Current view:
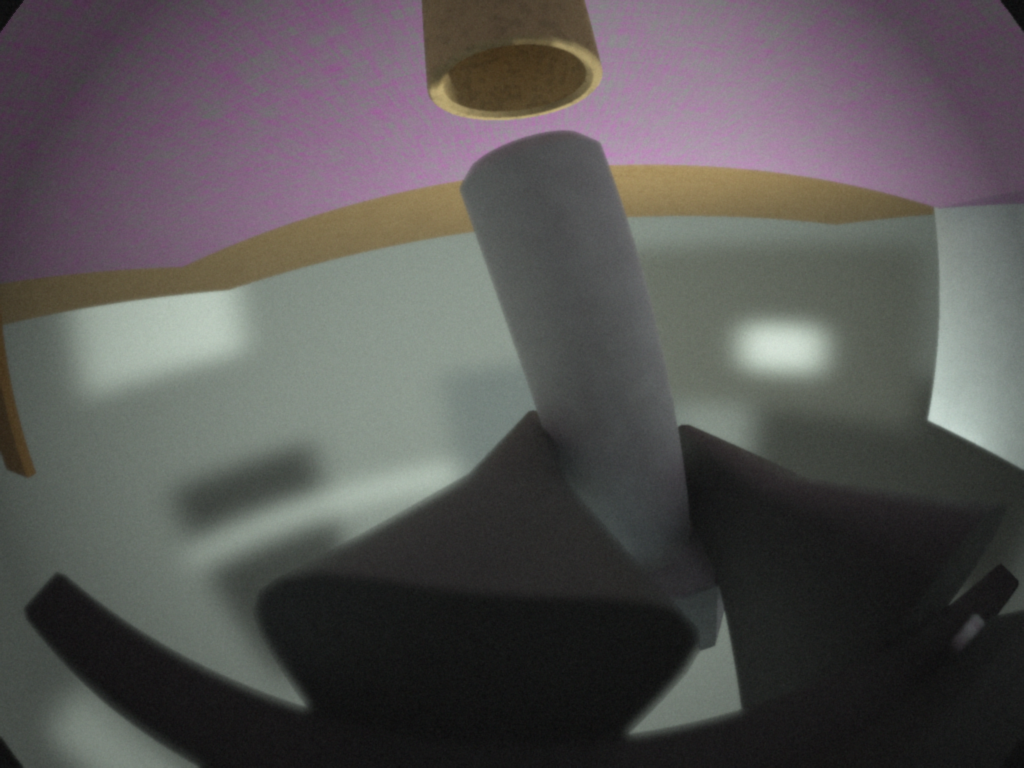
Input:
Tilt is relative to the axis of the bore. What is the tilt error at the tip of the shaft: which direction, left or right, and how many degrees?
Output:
Left, 12°
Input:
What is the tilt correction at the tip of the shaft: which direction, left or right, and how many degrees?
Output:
Right, 12°
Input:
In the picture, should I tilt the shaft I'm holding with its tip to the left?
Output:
No
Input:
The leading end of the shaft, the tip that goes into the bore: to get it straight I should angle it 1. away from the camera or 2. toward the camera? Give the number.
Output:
1
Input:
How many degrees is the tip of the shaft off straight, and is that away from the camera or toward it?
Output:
4°, toward the camera
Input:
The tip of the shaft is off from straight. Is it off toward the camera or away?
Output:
toward
